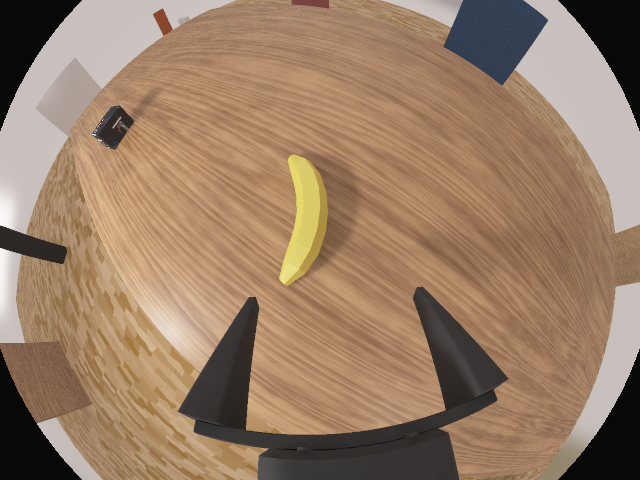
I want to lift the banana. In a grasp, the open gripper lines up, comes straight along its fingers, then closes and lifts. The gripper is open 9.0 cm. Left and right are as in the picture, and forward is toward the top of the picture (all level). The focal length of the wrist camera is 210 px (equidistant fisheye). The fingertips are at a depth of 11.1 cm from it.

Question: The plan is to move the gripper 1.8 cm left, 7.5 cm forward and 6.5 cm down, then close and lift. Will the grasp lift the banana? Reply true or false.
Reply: true
